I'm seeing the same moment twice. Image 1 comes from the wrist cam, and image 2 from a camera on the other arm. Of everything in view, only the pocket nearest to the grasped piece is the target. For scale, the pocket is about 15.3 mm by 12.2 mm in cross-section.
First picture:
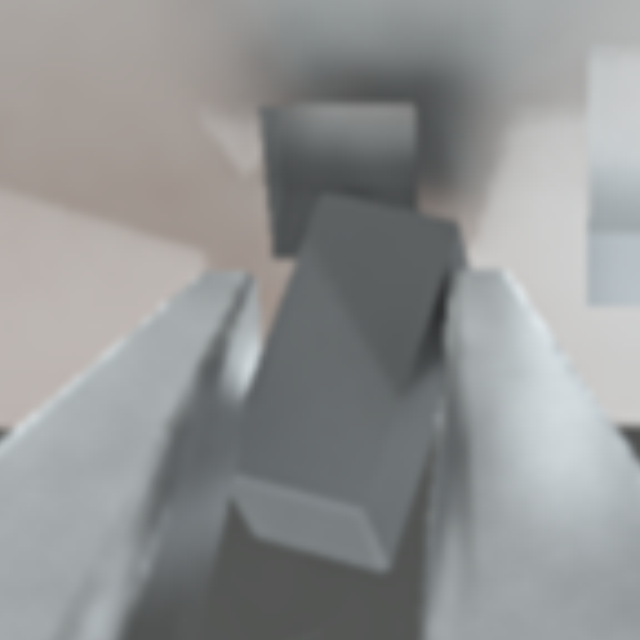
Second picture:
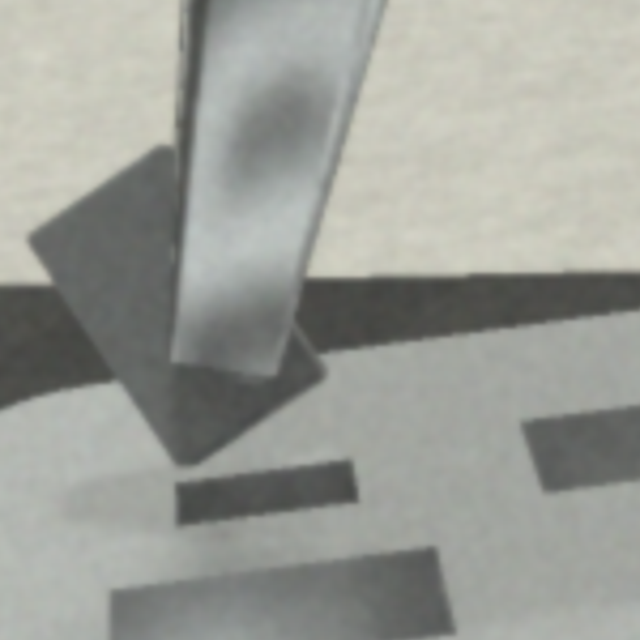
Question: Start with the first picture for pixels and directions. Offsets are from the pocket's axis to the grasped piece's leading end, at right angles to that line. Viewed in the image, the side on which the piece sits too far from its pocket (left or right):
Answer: Right
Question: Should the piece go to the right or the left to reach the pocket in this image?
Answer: The left
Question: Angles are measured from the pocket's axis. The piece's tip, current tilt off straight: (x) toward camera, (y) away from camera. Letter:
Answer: x
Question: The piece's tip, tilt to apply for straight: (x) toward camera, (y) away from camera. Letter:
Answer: y
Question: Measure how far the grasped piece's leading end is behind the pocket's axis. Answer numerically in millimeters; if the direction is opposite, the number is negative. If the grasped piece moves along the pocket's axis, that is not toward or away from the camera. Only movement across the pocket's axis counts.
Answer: -0.8
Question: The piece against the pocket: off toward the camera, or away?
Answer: toward the camera
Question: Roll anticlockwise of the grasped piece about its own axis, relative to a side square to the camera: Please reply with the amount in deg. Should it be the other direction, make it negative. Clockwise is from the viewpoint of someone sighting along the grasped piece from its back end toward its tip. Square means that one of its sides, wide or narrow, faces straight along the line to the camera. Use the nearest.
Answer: 15
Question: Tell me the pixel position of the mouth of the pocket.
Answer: [341, 183]
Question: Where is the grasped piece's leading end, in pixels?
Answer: [404, 242]
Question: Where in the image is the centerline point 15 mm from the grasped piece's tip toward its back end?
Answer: [339, 424]
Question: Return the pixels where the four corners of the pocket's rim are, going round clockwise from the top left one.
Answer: [257, 105], [414, 104], [421, 257], [272, 259]
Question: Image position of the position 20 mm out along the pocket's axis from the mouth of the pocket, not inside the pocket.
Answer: [321, 353]
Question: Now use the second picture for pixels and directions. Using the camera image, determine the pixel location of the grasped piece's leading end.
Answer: [256, 422]
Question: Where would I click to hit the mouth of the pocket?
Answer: [265, 492]
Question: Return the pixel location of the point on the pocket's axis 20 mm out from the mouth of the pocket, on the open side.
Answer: [233, 263]
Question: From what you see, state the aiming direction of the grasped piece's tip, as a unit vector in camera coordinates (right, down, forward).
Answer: [0.56, 0.83, -0.06]
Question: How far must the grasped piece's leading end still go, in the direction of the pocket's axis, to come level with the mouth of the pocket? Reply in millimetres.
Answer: 7.8 mm
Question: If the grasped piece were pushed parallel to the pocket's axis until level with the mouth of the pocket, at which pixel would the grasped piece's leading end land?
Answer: [269, 511]
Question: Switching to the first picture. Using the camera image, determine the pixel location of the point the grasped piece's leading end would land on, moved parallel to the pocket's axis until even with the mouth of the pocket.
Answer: [408, 181]
